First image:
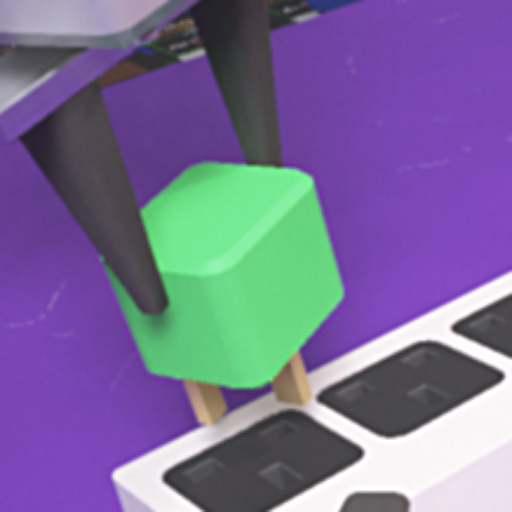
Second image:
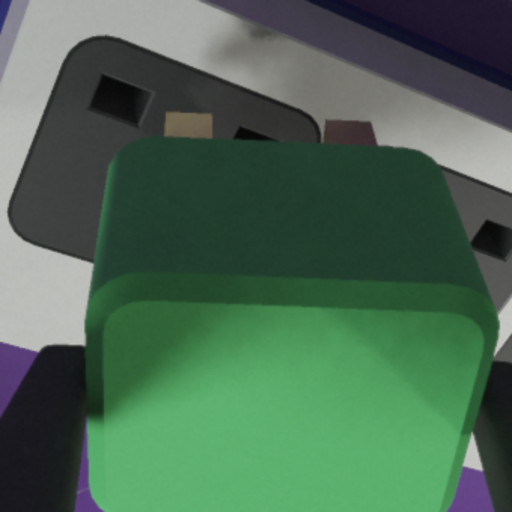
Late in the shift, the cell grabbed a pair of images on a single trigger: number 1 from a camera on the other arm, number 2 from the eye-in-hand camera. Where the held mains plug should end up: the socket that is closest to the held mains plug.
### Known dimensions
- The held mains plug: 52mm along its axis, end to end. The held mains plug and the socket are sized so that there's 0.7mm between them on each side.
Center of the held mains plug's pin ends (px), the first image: [270, 395]
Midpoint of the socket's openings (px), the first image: [263, 464]
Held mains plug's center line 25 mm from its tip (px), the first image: [240, 311]
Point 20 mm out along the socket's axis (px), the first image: [245, 393]
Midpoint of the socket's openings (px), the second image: [164, 179]
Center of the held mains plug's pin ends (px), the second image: [261, 189]
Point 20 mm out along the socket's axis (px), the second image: [178, 249]
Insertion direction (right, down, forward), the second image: [-0.13, -0.62, 0.77]
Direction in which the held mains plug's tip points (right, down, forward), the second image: [0.00, -0.62, 0.79]
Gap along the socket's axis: 10.9 mm
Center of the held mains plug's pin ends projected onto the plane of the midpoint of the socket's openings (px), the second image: [249, 154]
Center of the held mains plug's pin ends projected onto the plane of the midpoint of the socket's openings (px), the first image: [278, 433]

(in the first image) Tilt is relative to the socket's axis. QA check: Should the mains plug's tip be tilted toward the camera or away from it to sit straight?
The tip should be tilted 5° toward the camera.

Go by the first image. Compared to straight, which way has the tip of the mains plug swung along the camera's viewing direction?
Away from the camera

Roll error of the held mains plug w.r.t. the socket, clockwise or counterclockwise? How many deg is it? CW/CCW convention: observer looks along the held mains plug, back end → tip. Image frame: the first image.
22° counterclockwise

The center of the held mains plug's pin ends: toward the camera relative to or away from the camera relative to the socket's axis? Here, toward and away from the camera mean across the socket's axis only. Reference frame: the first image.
Away

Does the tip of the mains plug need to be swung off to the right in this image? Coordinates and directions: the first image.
No.

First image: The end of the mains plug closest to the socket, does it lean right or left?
It leans right.

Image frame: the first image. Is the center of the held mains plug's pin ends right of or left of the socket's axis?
Right

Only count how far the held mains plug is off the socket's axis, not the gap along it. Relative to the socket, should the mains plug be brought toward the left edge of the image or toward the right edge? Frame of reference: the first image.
It should be brought toward the left edge.
